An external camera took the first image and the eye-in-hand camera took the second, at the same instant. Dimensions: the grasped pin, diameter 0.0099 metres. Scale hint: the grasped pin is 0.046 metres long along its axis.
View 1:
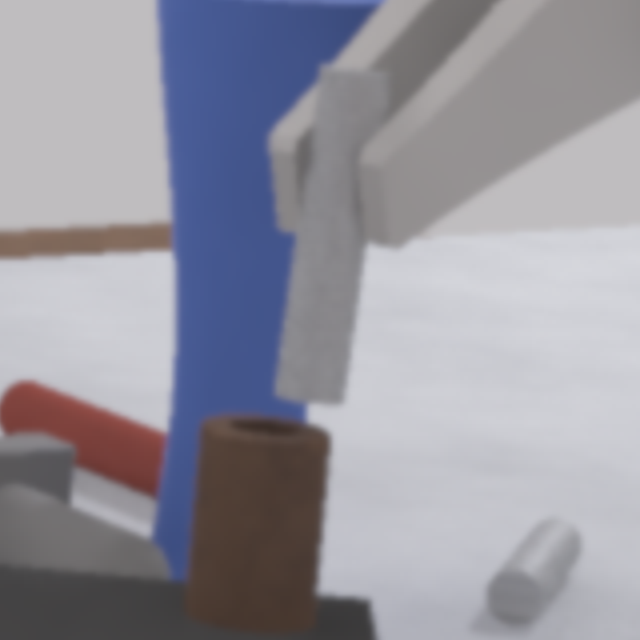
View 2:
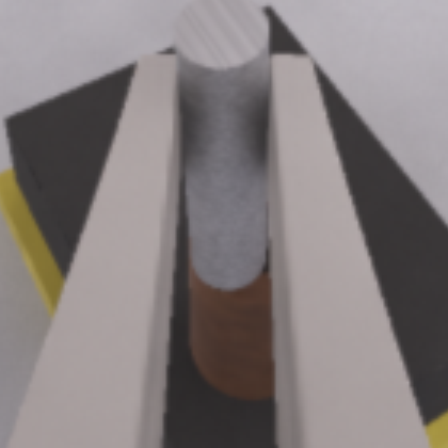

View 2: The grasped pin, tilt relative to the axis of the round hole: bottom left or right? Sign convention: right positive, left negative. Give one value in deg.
1
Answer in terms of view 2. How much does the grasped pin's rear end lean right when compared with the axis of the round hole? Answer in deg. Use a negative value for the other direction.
-1
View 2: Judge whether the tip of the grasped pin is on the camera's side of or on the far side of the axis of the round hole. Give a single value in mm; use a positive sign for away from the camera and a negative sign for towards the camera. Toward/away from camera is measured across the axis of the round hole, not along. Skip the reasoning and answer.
-4.9
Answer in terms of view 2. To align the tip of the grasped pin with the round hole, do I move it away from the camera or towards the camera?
Away
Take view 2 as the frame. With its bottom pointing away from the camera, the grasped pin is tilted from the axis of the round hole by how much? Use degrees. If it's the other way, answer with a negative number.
3
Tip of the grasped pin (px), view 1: (309, 398)
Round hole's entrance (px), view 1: (266, 427)
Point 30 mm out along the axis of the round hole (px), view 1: (285, 216)
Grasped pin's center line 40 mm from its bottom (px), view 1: (349, 116)
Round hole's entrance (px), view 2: (256, 238)
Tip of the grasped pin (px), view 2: (228, 253)
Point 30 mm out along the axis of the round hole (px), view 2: (263, 99)
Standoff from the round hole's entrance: 4.3 mm
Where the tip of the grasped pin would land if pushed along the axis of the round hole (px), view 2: (228, 270)
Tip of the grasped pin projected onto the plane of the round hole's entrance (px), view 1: (307, 428)
